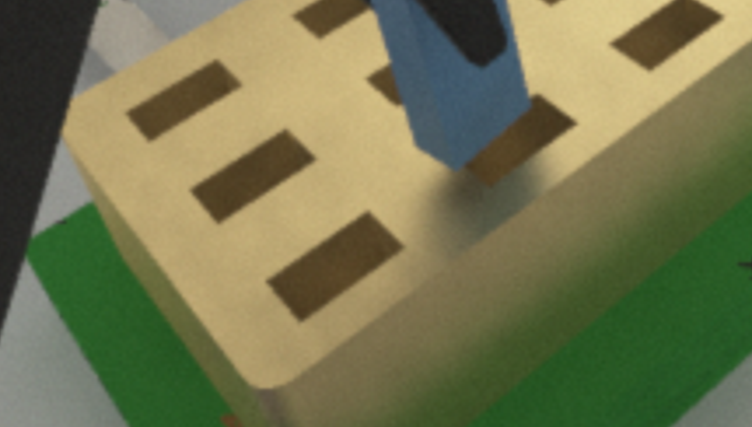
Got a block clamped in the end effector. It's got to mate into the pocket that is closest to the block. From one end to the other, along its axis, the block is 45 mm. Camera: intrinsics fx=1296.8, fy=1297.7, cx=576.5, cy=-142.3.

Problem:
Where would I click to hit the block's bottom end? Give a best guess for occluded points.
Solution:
[474, 127]

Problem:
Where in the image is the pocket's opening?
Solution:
[514, 138]

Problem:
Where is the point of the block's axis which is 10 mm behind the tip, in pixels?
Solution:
[460, 74]

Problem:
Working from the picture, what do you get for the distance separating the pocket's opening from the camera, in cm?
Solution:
18.9 cm

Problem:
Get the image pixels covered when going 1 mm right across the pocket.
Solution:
7.1

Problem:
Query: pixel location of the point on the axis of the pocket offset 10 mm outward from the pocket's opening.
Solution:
[501, 86]

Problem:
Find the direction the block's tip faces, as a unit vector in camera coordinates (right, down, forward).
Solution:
[0.15, 0.83, 0.54]

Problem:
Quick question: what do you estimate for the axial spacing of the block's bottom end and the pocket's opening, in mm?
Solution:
4.0

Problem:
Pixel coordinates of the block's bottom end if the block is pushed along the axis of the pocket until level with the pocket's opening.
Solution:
[479, 147]

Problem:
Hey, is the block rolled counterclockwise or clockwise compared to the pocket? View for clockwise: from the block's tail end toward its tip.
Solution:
Counterclockwise

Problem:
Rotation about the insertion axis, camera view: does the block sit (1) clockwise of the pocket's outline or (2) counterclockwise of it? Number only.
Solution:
2

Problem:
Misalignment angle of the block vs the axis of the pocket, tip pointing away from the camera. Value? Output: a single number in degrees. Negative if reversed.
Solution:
0.0

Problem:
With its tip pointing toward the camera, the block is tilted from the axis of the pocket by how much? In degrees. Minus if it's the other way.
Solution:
0.0

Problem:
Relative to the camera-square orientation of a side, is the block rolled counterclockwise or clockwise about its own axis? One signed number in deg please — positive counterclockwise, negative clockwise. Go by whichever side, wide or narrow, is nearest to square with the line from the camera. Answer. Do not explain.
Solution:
33.6

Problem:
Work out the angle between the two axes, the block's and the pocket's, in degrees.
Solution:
0.0
